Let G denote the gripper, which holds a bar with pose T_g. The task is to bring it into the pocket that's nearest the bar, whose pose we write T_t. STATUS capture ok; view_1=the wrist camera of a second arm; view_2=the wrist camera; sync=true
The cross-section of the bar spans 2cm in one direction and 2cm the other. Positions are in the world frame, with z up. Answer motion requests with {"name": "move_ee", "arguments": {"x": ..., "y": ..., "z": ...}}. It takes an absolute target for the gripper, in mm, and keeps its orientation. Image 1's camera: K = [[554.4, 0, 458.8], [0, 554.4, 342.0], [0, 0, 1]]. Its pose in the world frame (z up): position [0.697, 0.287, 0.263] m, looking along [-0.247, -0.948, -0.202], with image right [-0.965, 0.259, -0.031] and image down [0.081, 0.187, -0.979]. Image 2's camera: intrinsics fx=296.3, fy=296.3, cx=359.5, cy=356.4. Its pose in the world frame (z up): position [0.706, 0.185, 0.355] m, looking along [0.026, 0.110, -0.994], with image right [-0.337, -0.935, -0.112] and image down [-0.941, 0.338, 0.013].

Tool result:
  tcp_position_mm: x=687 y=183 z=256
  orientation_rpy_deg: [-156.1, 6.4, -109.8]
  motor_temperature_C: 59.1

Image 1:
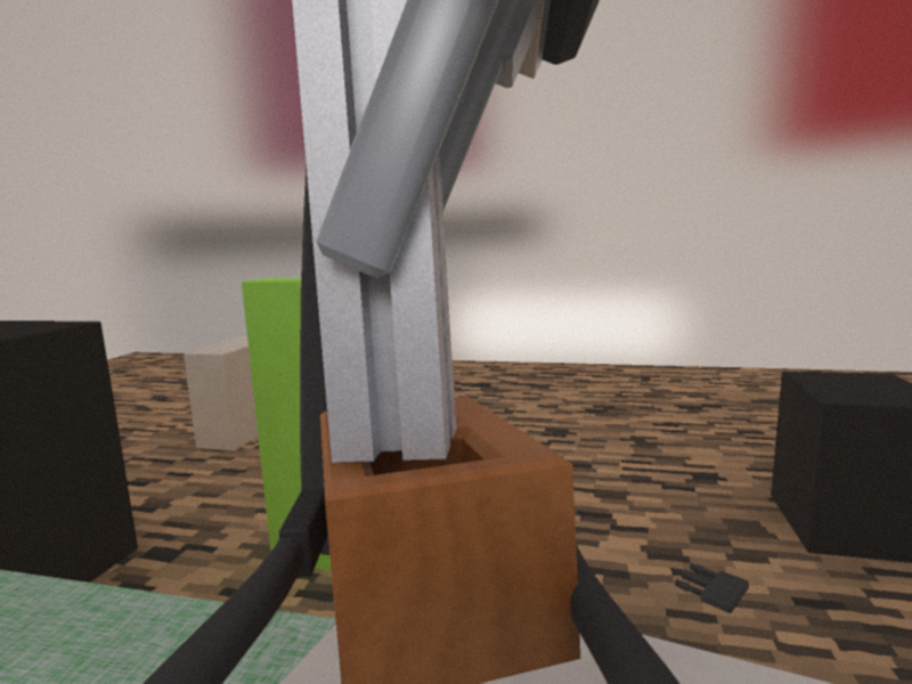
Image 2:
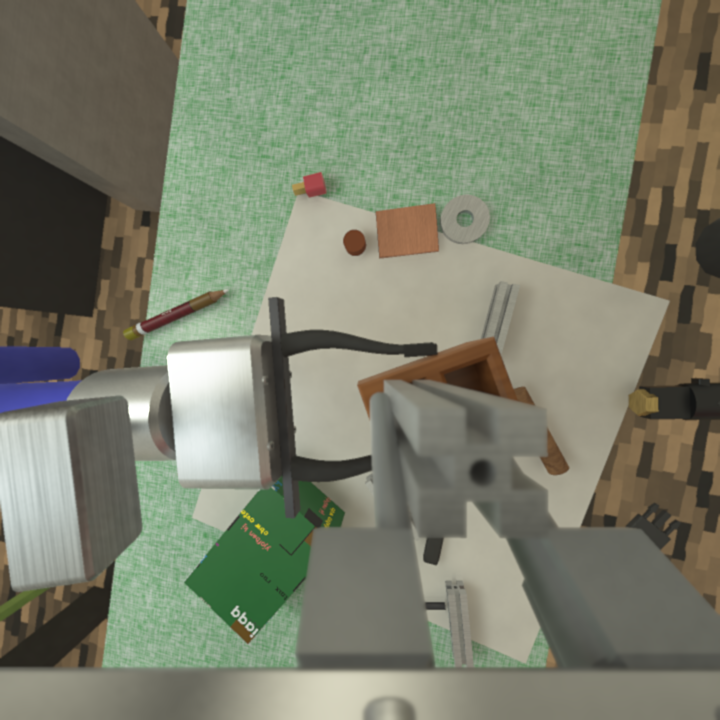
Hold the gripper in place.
{"name": "move_ee", "arguments": {"x": 687, "y": 183, "z": 256}}
